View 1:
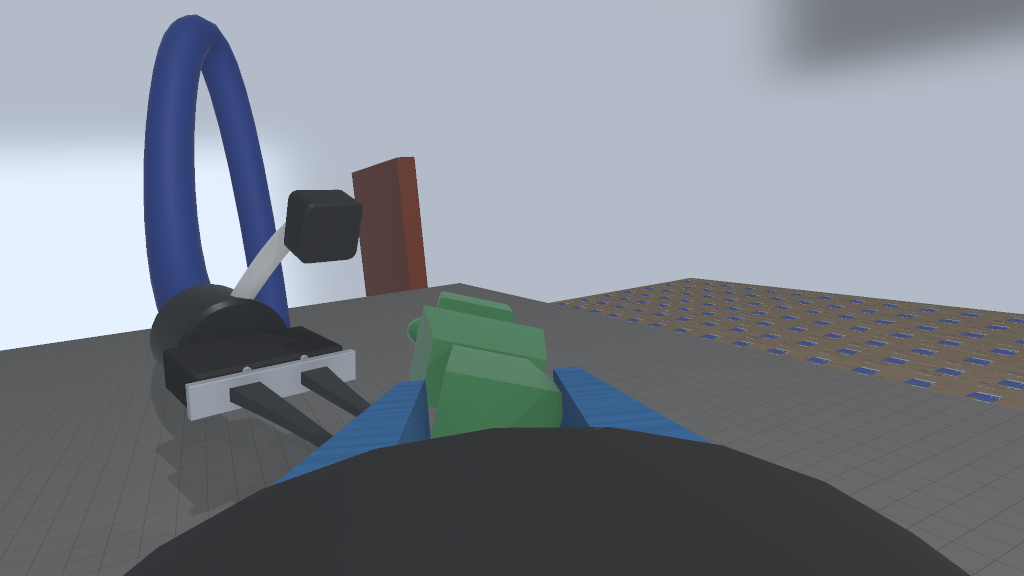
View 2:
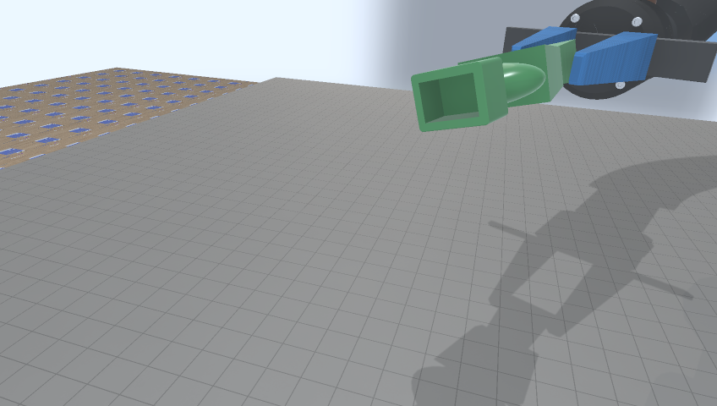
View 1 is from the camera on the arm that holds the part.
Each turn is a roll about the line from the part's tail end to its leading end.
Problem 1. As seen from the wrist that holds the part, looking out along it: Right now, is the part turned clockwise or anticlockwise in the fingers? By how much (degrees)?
Clockwise, 17°
